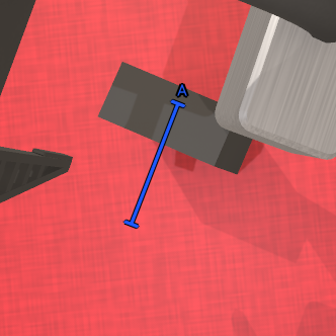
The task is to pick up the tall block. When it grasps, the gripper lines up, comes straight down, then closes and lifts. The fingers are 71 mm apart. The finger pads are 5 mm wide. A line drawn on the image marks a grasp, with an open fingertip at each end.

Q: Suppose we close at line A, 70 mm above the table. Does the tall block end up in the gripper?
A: No
